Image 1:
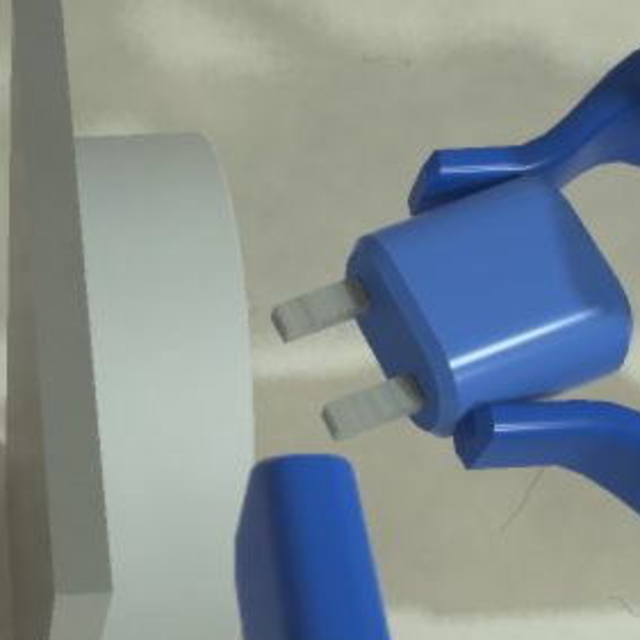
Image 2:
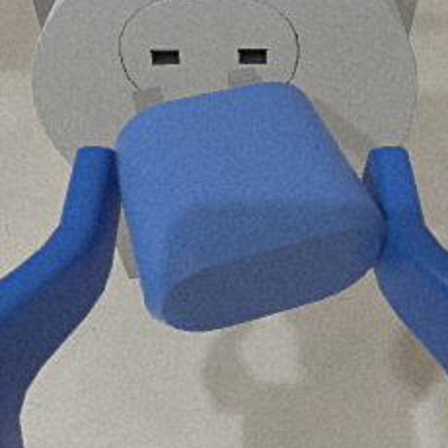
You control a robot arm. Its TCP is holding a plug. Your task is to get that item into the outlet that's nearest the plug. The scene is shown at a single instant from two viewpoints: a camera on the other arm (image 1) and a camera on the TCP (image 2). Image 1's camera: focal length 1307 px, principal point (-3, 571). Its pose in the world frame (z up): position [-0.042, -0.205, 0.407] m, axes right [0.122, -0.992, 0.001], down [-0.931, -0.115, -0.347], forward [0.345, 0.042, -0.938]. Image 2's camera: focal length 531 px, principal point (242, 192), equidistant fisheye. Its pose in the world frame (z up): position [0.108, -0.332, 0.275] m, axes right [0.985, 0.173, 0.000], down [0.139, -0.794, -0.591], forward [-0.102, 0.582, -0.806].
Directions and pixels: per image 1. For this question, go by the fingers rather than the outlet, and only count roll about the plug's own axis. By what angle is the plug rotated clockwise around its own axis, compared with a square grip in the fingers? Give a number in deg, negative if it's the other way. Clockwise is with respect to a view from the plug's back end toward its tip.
-1

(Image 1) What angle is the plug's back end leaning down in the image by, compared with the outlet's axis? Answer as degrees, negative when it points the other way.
-18

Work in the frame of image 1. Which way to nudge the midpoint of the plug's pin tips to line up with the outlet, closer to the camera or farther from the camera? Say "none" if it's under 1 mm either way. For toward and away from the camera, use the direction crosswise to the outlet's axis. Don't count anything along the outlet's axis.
farther

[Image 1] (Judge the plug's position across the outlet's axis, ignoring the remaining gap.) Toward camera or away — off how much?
5.2 mm toward the camera.

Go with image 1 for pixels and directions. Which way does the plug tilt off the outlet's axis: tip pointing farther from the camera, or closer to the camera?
closer

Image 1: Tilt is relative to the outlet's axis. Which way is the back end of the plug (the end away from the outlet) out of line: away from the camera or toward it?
Away from the camera

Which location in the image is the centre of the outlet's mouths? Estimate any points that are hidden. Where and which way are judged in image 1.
(212, 377)

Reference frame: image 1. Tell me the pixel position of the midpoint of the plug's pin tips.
(302, 374)

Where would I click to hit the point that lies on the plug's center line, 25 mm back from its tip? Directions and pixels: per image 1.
(428, 326)

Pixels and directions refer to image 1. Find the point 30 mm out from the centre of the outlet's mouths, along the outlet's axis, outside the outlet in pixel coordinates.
(372, 370)

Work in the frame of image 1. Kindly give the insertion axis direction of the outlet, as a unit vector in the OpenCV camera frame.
[-1.00, 0.05, -0.02]

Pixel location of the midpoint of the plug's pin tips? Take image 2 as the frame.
(193, 84)

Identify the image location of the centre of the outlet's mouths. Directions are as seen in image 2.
(208, 56)

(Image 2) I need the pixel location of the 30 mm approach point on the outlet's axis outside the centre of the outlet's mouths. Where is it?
(202, 145)

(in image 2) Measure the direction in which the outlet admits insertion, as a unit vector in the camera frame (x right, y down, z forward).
[0.00, -0.81, 0.59]

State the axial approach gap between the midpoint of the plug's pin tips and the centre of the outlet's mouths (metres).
0.0155

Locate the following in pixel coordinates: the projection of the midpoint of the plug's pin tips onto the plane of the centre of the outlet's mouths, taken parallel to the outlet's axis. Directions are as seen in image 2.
(197, 42)

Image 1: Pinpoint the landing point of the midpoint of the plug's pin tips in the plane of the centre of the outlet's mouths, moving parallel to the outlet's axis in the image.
(218, 377)

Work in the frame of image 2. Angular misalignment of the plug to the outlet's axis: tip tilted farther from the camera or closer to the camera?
farther

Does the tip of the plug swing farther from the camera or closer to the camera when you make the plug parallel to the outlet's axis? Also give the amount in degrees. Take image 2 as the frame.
7° closer

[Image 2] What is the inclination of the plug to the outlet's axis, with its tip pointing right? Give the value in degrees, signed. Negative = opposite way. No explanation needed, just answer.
-17
